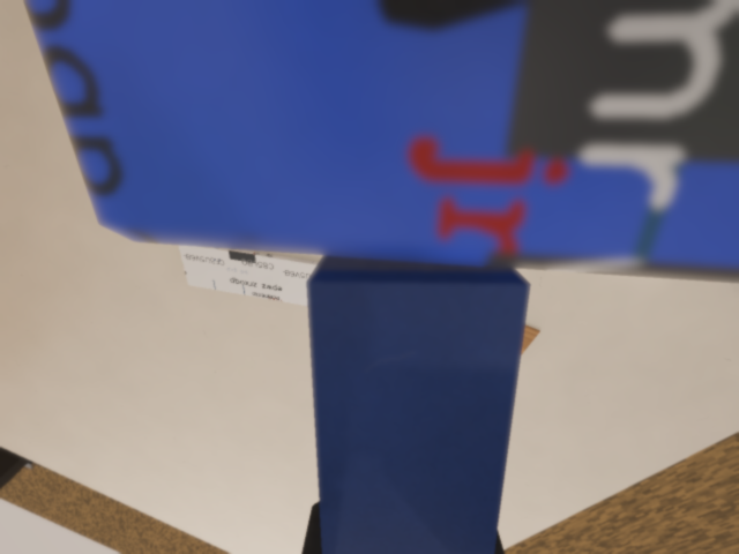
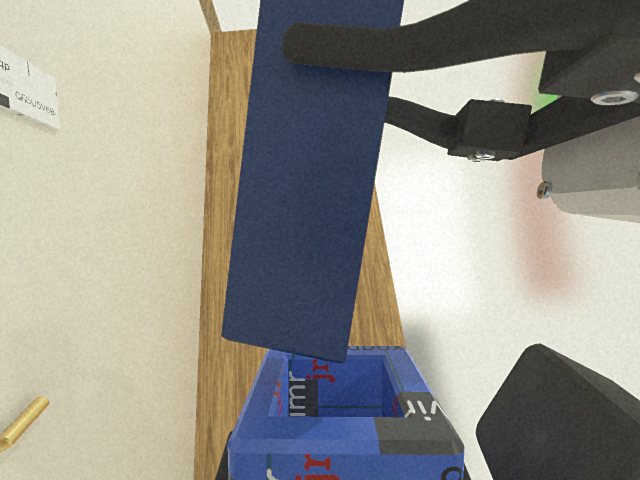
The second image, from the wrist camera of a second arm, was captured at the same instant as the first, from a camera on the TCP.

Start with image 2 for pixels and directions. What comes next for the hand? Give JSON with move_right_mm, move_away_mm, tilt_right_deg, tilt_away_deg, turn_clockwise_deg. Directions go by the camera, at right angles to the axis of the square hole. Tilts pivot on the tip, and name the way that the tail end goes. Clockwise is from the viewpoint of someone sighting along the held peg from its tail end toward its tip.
{"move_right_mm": 10.5, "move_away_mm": -1.8, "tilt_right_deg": -9, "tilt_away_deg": 2, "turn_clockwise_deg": -7}
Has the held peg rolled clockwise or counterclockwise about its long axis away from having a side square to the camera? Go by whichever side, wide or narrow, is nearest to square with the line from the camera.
Clockwise
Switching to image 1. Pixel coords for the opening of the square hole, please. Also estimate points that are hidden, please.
(421, 185)
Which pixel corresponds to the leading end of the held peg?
(411, 247)
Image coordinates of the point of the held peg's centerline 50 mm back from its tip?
(403, 494)
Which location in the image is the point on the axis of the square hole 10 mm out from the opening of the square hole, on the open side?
(417, 262)
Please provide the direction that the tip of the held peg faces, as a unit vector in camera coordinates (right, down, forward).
[0.00, -0.95, -0.31]
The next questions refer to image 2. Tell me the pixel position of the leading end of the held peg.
(295, 330)
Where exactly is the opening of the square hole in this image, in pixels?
(336, 380)
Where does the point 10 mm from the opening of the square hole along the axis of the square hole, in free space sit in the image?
(336, 341)
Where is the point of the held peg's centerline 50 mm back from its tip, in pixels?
(323, 130)
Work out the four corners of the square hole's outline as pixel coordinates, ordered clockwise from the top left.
(287, 356), (382, 356), (405, 414), (273, 413)
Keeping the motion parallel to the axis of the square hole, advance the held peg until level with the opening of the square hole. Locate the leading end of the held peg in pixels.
(295, 377)
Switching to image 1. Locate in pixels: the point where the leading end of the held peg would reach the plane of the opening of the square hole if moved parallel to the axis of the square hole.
(414, 167)
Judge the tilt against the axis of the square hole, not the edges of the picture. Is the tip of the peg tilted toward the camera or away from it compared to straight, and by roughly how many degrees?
Away from the camera, 9°
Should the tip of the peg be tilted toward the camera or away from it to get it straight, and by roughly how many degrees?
Toward the camera, 9°
